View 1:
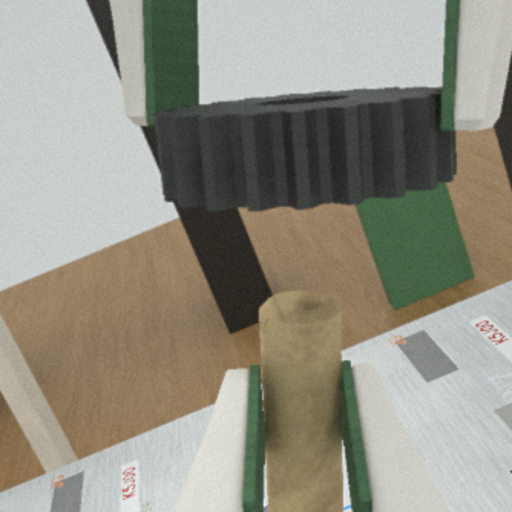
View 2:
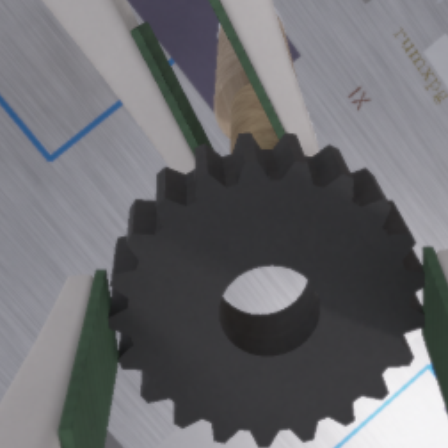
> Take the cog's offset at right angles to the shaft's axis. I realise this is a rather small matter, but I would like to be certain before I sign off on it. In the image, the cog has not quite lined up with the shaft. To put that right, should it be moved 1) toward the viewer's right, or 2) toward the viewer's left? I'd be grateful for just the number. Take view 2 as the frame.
1

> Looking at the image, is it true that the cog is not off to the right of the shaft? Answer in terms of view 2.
Yes

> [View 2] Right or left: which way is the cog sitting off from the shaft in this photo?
left

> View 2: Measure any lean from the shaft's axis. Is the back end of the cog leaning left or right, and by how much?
Right, 3°

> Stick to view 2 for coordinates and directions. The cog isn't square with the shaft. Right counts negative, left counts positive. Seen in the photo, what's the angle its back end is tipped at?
-3°
